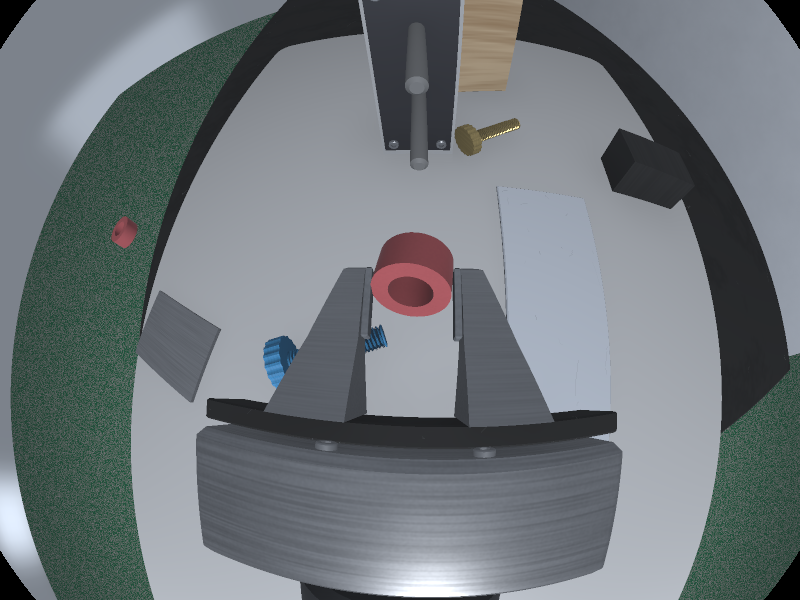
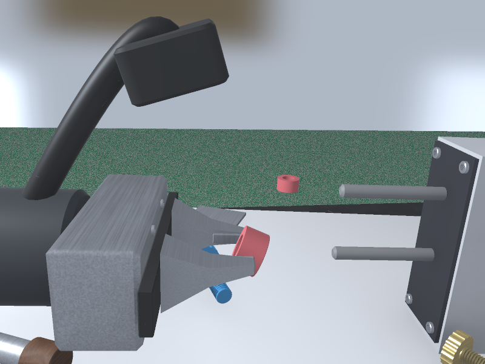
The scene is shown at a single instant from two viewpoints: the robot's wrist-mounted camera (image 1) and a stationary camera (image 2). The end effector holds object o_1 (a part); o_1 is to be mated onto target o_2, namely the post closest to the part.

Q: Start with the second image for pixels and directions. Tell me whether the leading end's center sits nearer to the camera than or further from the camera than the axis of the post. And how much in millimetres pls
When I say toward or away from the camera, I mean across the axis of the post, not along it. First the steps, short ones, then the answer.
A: The second image: leading end at (260, 255), post at (332, 252)
The first image: leading end at (416, 260), post at (419, 166)
Let g be the gap along the axis, d the offset away from the second image's camera, and s the offset downward in the second image
s ≈ 2.3 mm
In the second image it looks 36.8 mm out along the axis: 0.96 g + 0.27 d = 36.8
In the first image it looks -0.5 mm across the axis (right is positive): -0.88 d + 0.47 s = -0.5
Solving: g = 37.8 mm, d = 1.8 mm
Answer: 1.8 mm further

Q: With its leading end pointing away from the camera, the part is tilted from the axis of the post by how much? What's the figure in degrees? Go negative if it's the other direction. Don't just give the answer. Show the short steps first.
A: If it were straight, the part would be seen about 84° from end-on
It's seen about 80° from end-on
Its tail end leans 84 - 80 = 4° nearer to the camera, so its leading end points further from the camera
Answer: 4

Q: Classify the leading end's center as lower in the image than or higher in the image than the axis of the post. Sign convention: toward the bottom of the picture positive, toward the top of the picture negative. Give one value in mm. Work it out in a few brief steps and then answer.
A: Leading end at (260, 255), post at (332, 252)
Gap along the axis ≈ 37.7 mm
Pushed straight on, it lands at (331, 257)
Its miss has a component of 4.3 px toward the bottom of the picture
Scale that way ≈ 1.92 px/mm
Offset = 4.3 / 1.92 = 2.2 mm
Answer: 2.2

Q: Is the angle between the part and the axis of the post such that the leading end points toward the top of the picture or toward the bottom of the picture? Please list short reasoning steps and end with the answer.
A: Leading end at (260, 255)
10 mm back along its center line: (243, 248)
If it were straight, that would be at (241, 255)
The difference has a component of 7.1 px toward the top of the picture
At about 1.94 px/mm, that's 7.1 / 1.94 = 3.7 mm
Its tail end leans asin(3.7 / 10) = 22° that way, so its leading end points toward the bottom of the picture
Answer: Down

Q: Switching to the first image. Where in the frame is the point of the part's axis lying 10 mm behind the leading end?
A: (412, 284)

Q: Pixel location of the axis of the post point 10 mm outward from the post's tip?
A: (419, 186)

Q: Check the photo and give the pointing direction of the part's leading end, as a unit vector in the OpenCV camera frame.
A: [0.17, -0.77, 0.61]

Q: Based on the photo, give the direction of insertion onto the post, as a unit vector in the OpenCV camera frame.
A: [0.04, -0.95, 0.30]

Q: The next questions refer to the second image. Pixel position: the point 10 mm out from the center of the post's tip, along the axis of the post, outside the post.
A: (313, 252)

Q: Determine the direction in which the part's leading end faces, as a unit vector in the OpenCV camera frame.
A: [0.91, 0.40, 0.07]

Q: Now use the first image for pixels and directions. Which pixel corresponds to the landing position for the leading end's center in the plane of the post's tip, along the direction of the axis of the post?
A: (417, 171)

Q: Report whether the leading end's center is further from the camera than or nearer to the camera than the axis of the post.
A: Further

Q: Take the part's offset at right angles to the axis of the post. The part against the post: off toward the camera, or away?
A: away
